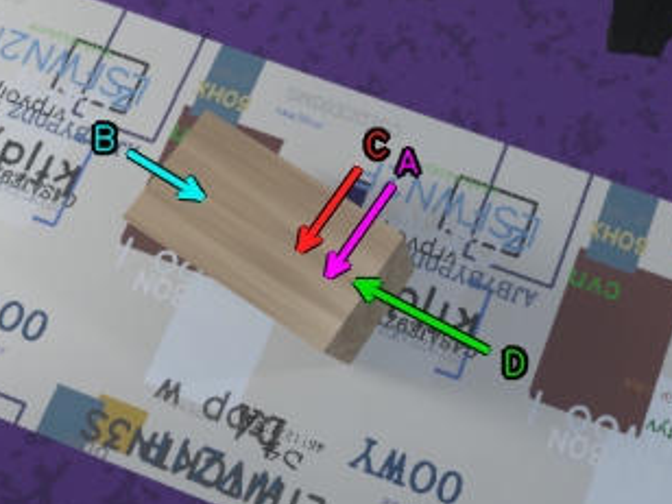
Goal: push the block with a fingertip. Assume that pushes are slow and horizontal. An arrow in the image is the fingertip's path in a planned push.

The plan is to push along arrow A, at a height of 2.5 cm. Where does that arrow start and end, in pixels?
From (391, 186) to (329, 274)

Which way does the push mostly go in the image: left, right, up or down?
down

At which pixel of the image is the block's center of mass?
(283, 247)

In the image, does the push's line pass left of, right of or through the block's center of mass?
Right of it

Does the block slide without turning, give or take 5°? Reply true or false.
false
